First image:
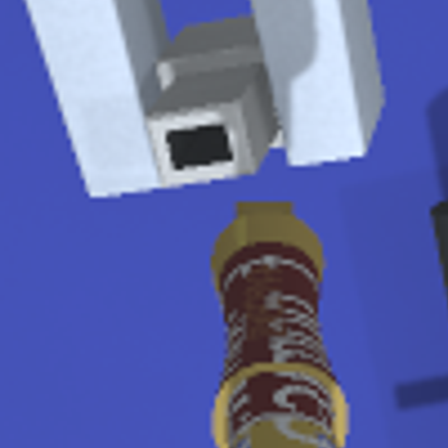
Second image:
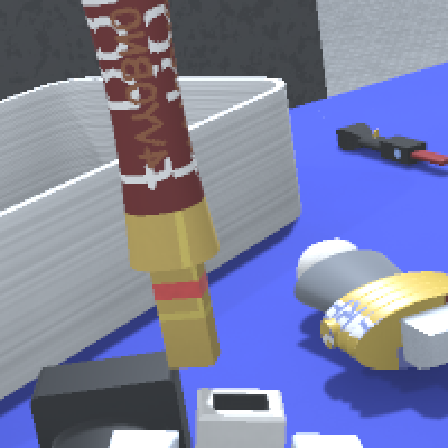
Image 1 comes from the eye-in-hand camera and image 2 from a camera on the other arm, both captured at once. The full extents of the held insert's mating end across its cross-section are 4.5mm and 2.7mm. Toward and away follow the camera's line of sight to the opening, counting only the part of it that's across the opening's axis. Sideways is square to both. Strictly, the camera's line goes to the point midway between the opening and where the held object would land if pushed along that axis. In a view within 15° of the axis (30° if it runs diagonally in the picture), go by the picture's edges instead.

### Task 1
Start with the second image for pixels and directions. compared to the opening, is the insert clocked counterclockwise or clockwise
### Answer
clockwise
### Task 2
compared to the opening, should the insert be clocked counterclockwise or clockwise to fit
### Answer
counterclockwise
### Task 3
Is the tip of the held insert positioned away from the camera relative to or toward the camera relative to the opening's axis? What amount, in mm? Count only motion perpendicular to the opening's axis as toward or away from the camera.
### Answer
Away, 6.1 mm
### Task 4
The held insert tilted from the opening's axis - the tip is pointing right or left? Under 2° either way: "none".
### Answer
Right
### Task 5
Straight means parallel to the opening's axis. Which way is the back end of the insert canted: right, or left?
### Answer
It's canted left.
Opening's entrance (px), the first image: [198, 146]
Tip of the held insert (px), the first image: [263, 217]
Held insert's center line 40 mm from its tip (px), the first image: [280, 422]
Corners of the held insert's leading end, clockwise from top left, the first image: [235, 199], [292, 201], [291, 234], [234, 233]
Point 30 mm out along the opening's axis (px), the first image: [107, 283]
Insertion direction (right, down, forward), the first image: [0.19, -0.28, 0.94]
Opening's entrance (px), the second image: [240, 401]
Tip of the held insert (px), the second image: [195, 361]
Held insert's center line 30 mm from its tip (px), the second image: [135, 50]
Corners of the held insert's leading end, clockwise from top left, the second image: [176, 356], [221, 354], [214, 366], [169, 369]
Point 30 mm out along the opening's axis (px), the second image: [255, 72]
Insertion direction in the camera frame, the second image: [-0.03, 0.95, 0.33]
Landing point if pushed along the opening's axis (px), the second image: [194, 370]
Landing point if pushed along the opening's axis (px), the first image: [265, 213]
